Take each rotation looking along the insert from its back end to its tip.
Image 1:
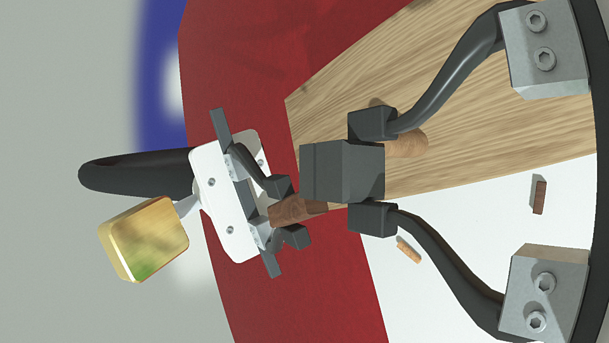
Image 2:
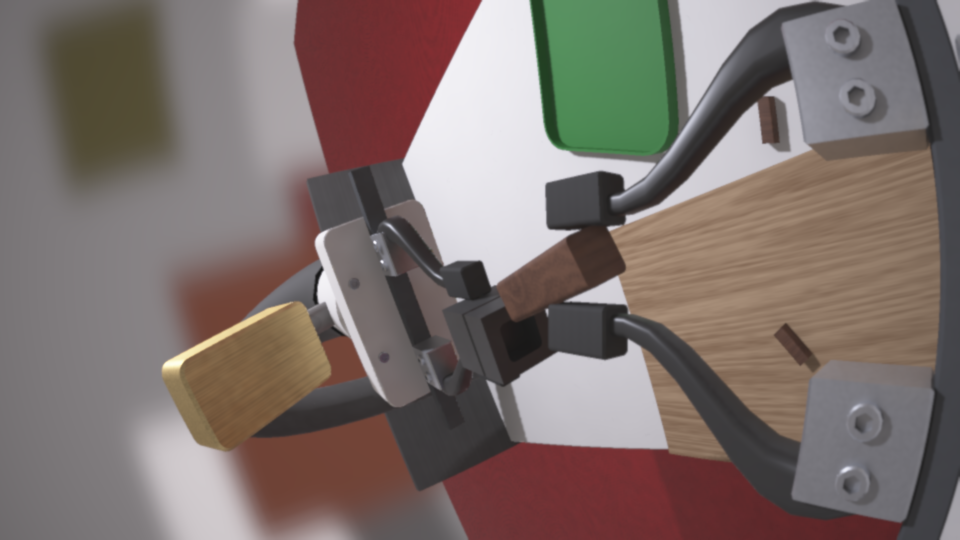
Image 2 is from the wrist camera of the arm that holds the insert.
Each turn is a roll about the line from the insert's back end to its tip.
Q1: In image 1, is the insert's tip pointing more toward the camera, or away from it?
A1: Toward
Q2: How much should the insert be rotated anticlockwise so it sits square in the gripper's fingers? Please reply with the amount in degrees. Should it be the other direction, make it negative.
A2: -19
